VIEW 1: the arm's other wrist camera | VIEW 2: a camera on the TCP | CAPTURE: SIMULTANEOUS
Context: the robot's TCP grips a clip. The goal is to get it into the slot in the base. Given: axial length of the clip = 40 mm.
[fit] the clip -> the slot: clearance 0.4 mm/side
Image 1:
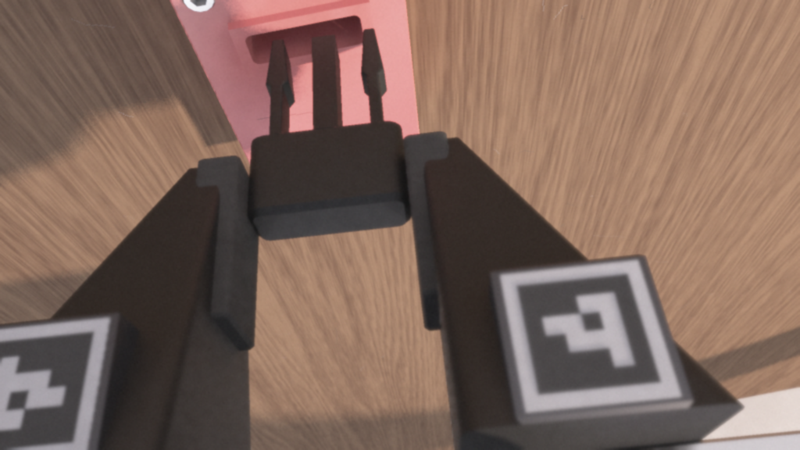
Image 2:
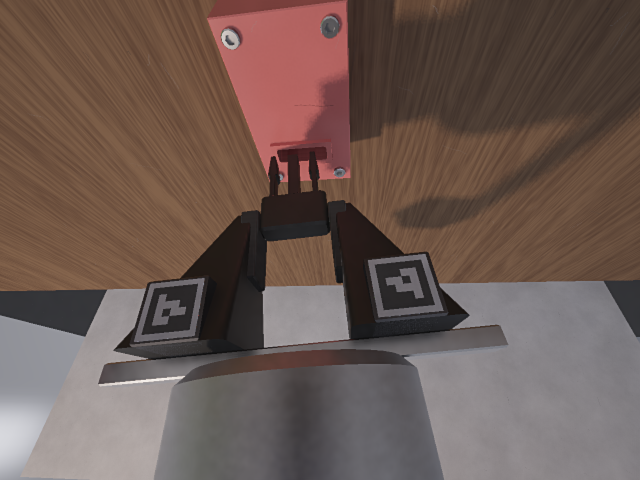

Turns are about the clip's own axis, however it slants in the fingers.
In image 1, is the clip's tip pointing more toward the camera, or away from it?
away
